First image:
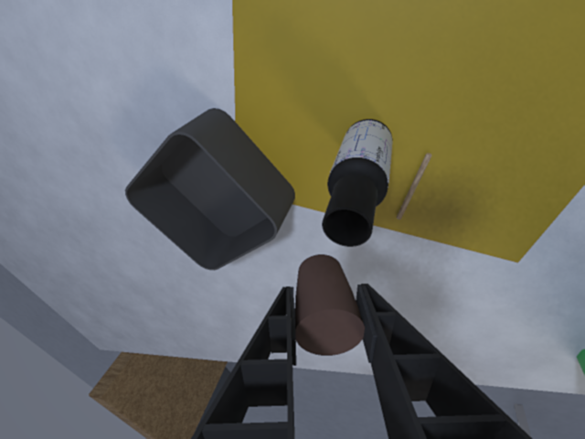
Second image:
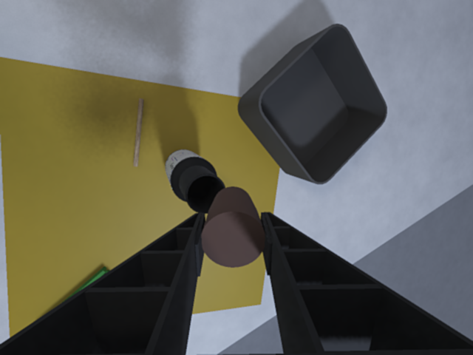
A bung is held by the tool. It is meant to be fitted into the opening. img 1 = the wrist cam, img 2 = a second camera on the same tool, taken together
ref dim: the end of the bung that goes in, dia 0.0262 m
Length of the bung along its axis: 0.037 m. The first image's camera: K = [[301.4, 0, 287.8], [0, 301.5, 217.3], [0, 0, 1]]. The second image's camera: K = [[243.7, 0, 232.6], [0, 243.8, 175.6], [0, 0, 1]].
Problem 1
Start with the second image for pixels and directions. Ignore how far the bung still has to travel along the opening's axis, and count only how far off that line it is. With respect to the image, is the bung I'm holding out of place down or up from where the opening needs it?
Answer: up
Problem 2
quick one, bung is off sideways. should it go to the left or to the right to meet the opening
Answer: to the left
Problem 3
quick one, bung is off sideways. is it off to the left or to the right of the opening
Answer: to the right
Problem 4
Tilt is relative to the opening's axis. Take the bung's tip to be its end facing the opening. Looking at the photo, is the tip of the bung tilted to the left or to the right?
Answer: To the right.
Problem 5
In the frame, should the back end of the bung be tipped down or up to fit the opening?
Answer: up
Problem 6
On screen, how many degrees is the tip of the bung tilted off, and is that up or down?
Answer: 6.9°, up
